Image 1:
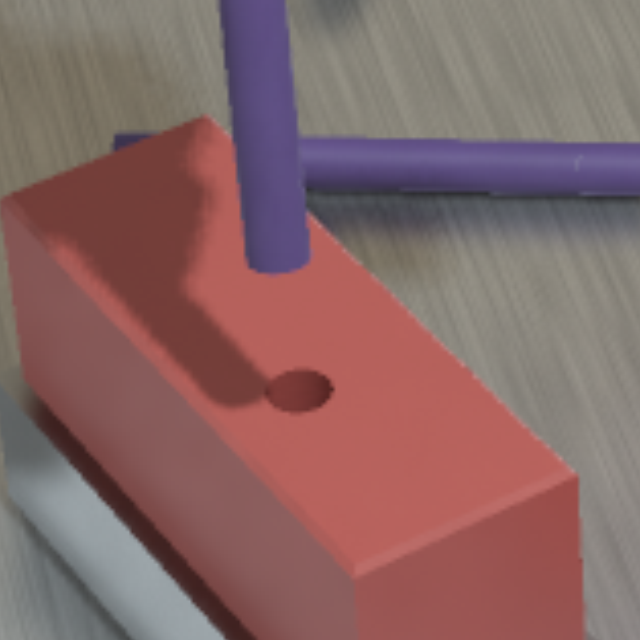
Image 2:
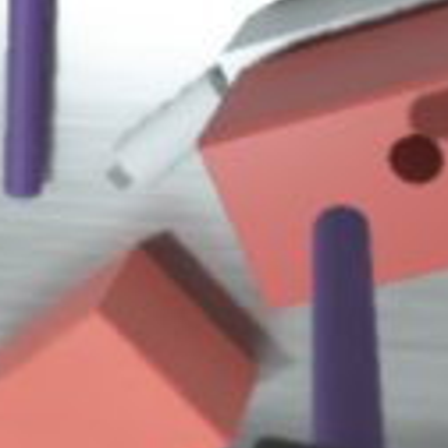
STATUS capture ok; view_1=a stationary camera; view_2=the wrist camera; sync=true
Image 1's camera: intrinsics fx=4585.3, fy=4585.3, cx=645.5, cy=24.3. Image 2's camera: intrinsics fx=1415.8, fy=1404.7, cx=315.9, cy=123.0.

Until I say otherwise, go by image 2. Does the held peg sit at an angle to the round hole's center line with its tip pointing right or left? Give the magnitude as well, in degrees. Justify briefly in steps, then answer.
Tip at (341, 230)
30 mm back along its center line: (346, 403)
If it were straight, that would be at (282, 396)
The difference has a component of 62.9 px right
At about 11.58 px/mm, that's 62.9 / 11.58 = 5.4 mm
Its tail end leans asin(5.4 / 30) = 10° that way, so its tip points left
=> Left, 10 deg
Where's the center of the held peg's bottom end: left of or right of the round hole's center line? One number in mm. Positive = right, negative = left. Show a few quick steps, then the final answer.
Tip at (341, 230), round hole at (416, 159)
Gap along the axis ≈ 21.0 mm
Pushed straight in, it lands at (370, 145)
Its miss has a component of 47.5 px left
Scale that way ≈ 8.44 px/mm
Offset = 47.5 / 8.44 = 5.6 mm
=> -5.6
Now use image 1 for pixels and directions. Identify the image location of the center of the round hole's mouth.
(299, 391)
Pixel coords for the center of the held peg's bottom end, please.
(278, 258)
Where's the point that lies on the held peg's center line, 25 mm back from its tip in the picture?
(253, 19)
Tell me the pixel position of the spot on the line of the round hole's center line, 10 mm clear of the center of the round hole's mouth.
(291, 311)
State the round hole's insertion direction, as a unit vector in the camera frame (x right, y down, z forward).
[0.03, 0.81, 0.58]
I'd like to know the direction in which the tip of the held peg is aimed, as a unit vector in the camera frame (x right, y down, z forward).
[0.06, 0.91, 0.42]
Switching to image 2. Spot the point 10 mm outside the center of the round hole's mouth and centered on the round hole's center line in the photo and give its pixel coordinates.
(405, 198)
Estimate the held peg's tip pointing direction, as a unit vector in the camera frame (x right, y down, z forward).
[0.00, -0.43, 0.90]
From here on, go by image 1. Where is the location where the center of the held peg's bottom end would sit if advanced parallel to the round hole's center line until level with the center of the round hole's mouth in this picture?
(294, 428)
